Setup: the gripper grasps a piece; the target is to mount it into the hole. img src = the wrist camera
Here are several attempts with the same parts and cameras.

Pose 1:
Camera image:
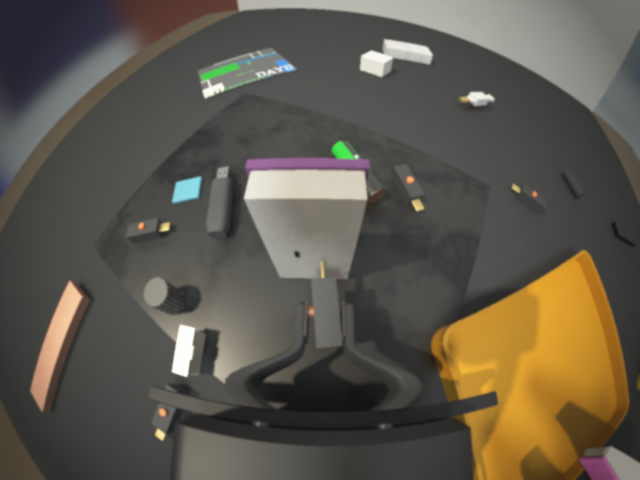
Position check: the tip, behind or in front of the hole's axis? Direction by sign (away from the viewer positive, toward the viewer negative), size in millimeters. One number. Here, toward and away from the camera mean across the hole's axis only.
1.1
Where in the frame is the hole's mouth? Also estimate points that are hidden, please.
(297, 254)
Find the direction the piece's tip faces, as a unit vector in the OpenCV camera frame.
[-0.09, -0.92, 0.38]
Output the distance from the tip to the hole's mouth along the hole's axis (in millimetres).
3.3 mm

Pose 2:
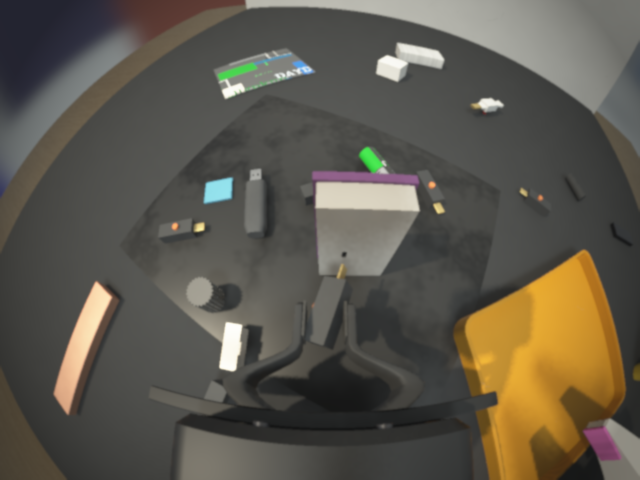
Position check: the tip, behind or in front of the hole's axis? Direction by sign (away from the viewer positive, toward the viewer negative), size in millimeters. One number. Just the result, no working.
-9.0
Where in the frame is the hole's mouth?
(344, 254)
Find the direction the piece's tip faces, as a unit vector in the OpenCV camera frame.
[0.33, -0.84, 0.43]
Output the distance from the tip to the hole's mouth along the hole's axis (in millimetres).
9.6 mm

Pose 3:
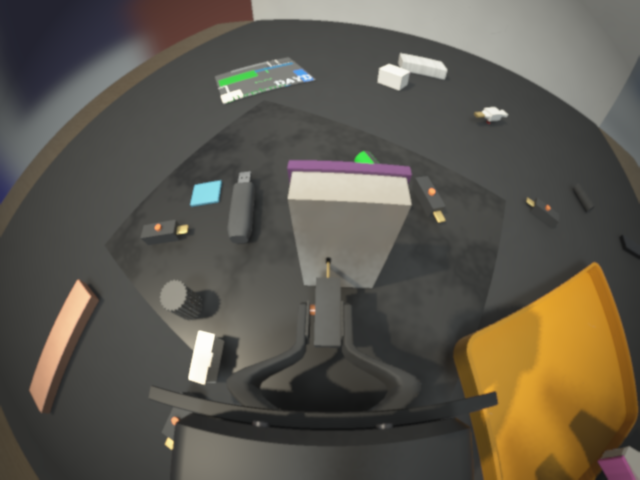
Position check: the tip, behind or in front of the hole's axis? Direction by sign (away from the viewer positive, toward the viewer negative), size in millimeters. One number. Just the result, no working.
4.1
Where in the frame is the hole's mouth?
(328, 260)
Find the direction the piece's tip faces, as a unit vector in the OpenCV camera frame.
[0.02, -0.87, 0.48]
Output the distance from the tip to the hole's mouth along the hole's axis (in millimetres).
0.2 mm

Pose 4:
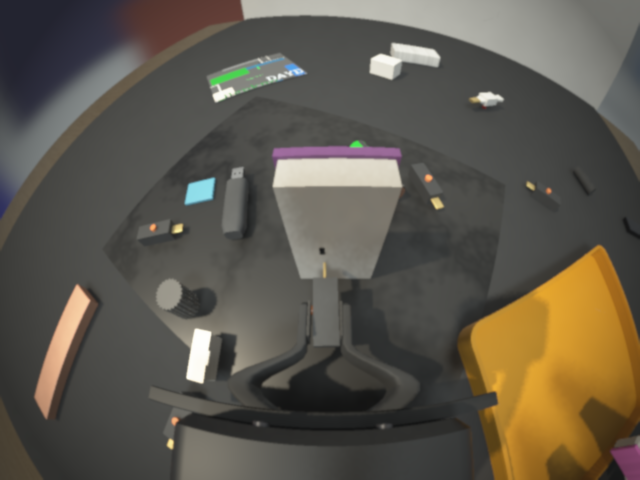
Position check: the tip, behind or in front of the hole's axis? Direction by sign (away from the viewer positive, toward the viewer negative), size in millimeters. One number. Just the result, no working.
8.4
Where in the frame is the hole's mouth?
(322, 251)
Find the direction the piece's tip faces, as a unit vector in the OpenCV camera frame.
[-0.02, -0.88, 0.47]
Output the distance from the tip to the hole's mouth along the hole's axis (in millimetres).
2.5 mm

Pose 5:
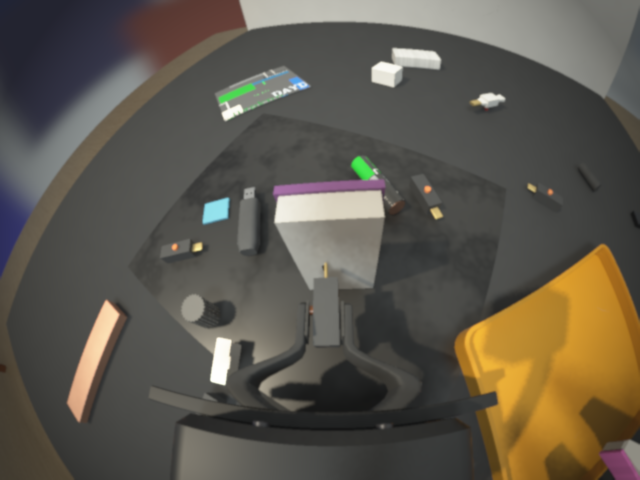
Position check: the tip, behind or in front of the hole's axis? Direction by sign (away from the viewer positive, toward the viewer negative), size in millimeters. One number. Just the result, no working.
-7.7
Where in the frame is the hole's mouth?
(324, 268)
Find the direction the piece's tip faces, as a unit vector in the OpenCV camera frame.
[-0.01, -0.87, 0.49]
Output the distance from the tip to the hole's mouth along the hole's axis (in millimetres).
1.8 mm

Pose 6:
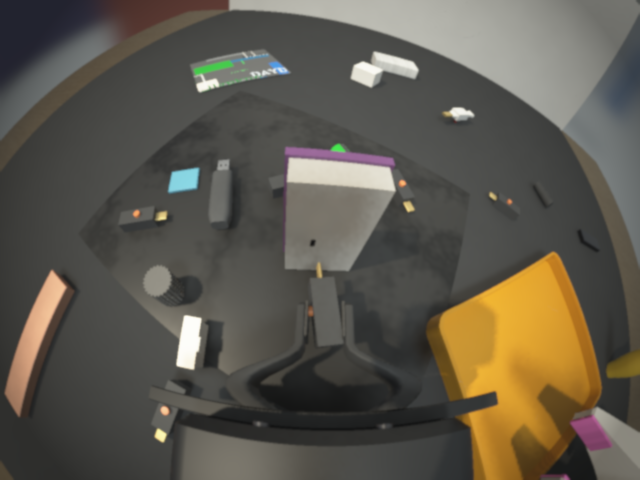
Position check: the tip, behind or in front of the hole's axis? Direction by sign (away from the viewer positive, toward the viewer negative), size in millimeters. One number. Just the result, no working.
0.2
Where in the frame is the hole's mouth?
(312, 243)
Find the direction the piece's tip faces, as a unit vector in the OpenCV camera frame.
[-0.12, -0.88, 0.46]
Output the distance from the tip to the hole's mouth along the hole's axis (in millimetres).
10.9 mm

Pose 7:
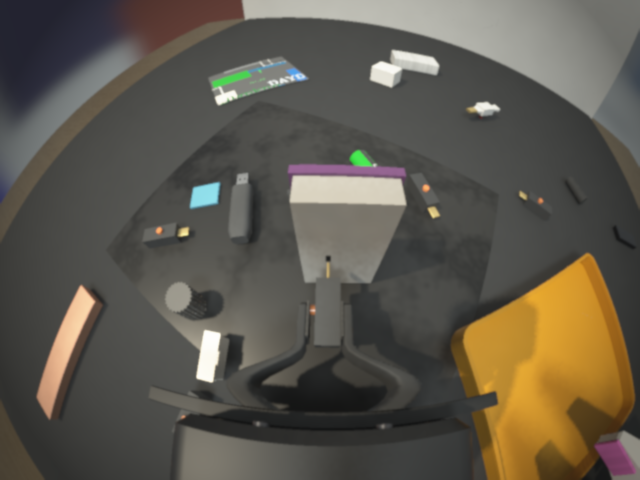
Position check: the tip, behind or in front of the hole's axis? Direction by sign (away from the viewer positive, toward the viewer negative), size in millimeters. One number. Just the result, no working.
0.0
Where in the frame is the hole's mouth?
(328, 258)
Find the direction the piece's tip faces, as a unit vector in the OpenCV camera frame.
[0.02, -0.87, 0.48]
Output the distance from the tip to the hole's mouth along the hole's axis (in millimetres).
3.2 mm

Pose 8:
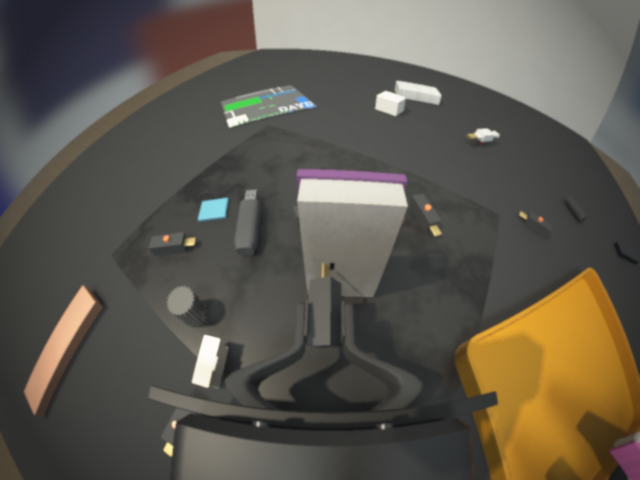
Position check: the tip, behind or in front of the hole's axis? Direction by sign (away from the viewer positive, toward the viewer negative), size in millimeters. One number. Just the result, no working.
-3.3
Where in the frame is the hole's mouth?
(332, 266)
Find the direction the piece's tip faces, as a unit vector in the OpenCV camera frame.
[0.02, -0.87, 0.48]
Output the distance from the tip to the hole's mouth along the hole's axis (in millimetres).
1.4 mm
